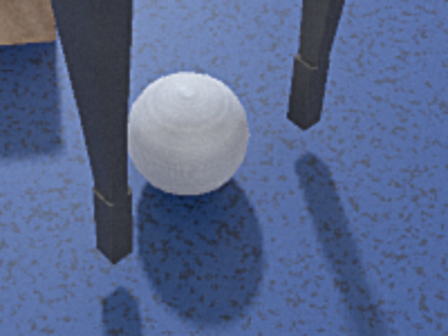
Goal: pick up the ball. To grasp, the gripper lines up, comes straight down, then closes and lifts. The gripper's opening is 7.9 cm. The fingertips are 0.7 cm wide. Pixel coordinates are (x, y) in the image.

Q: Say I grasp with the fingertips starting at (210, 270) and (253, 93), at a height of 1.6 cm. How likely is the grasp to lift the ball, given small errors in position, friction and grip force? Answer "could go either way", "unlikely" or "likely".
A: unlikely
